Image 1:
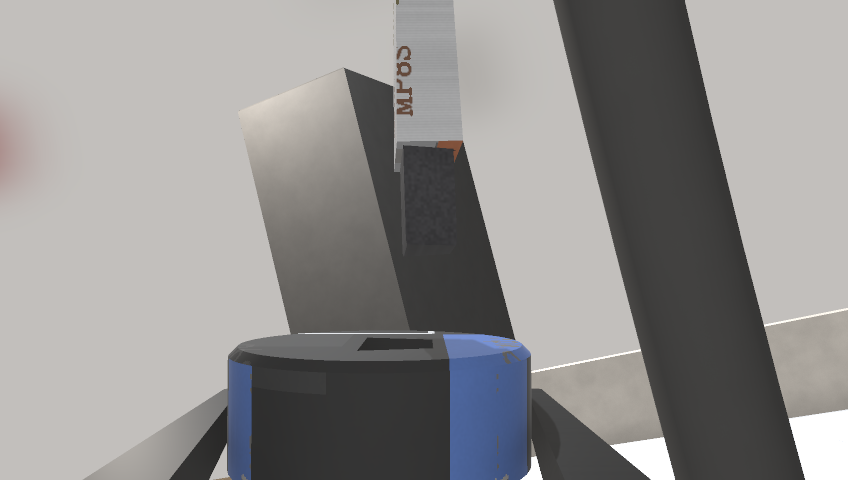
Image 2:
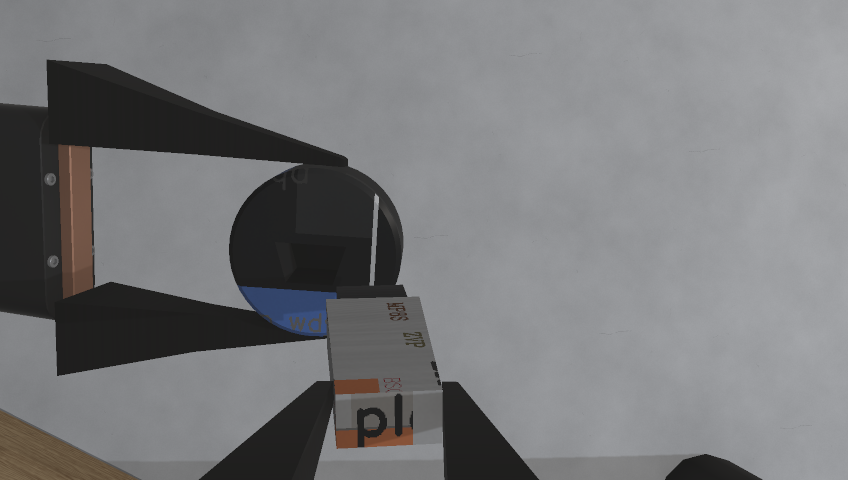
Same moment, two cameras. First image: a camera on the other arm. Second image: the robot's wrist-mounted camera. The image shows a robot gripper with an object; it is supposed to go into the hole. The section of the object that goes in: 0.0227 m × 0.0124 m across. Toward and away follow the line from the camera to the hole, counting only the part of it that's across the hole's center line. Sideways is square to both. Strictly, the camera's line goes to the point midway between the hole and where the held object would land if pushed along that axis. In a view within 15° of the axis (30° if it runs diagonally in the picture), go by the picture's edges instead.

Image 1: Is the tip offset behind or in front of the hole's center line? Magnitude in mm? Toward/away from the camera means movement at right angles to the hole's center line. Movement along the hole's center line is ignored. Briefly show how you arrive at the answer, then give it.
Image 1: tip at [429, 250], hole at [397, 343]
Image 2: tip at [369, 302], hole at [309, 264]
Let g be the gap along the axis, d the offset away from image 1's camera, and s the offset to the right in image 1
s ≈ 7.2 mm
In image 1 it looks 22.9 mm out along the axis: 0.99 g + 0.11 d = 22.9
In image 2 it looks 24.3 mm across the axis (right is positive): 0.85 d + 0.53 s = 24.3
Solving: g = 20.5 mm, d = 24.1 mm
Final answer: Behind, 24.1 mm

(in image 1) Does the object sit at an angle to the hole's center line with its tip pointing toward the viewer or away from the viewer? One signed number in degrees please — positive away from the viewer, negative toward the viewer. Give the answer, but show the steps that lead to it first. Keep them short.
If it were straight, the object would be seen about 91° from end-on
It's seen about 98° from end-on
Its tail end leans 98 - 91 = 7° away from the viewer, so its tip points toward the viewer
Final answer: -7

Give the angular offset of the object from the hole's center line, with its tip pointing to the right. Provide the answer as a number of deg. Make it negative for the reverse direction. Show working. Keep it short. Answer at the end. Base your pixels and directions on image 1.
Tip at [429, 250]
50 mm back along its center line: [422, 58]
If it were straight, that would be at [429, 50]
The difference has a component of 6.1 px to the left
At about 3.93 px/mm, that's 6.1 / 3.93 = 1.6 mm
Its tail end leans asin(1.6 / 50) = 2° that way, so its tip points to the right
Final answer: 2

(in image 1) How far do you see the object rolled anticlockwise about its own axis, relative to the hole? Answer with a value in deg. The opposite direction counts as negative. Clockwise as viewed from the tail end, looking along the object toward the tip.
4
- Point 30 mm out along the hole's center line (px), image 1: [397, 203]
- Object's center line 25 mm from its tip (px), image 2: [373, 323]
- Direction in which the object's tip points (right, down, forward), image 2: [-0.12, -0.17, 0.98]
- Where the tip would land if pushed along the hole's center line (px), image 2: [374, 286]
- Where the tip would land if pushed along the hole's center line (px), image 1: [429, 333]
